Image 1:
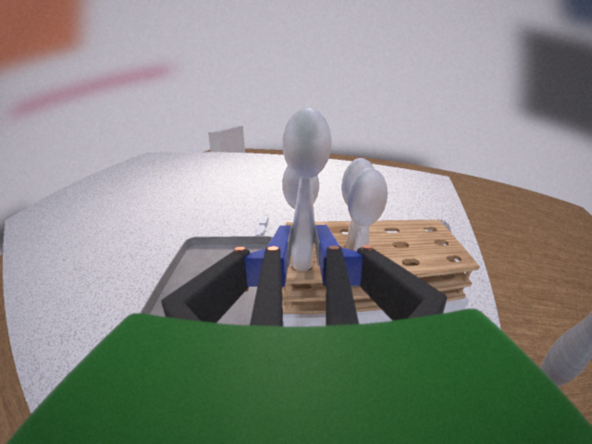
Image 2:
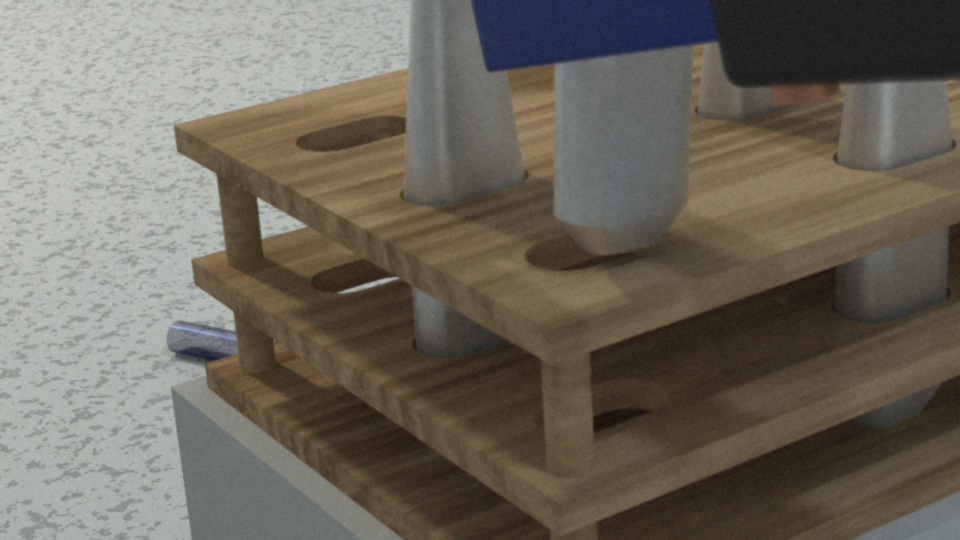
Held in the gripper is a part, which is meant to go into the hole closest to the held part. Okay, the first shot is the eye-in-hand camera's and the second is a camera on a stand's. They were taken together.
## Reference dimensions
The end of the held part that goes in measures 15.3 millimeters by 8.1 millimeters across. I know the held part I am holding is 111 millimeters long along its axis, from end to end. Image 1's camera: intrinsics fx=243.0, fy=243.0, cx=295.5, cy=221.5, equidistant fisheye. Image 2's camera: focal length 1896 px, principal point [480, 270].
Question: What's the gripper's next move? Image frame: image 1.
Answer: Tilt the part's top 2.9° left, pivoting on its lower end. Shift the part 4.9 mm to the far side. Then slide it straight in.

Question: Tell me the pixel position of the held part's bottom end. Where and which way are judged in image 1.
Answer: [301, 269]

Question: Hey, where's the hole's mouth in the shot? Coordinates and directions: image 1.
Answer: [302, 266]

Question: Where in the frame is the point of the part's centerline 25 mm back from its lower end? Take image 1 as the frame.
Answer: [303, 241]

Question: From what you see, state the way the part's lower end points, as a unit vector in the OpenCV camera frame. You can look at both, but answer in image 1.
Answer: [-0.02, 0.87, 0.50]

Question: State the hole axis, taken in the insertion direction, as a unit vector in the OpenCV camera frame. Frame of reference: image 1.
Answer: [0.03, 0.88, 0.48]

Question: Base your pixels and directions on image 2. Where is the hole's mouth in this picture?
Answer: [594, 245]

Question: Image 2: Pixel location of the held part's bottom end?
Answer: [620, 241]

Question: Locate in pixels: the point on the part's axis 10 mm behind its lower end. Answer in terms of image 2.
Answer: [622, 150]

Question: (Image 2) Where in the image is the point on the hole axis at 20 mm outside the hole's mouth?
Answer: [587, 65]

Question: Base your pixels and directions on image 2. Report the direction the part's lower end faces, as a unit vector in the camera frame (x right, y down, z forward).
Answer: [0.01, 0.93, 0.37]

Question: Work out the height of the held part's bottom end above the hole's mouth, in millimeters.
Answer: 1.9

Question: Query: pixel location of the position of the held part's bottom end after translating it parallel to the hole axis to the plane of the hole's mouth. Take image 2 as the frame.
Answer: [621, 259]

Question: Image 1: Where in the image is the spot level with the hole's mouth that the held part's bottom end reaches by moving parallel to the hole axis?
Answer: [301, 271]
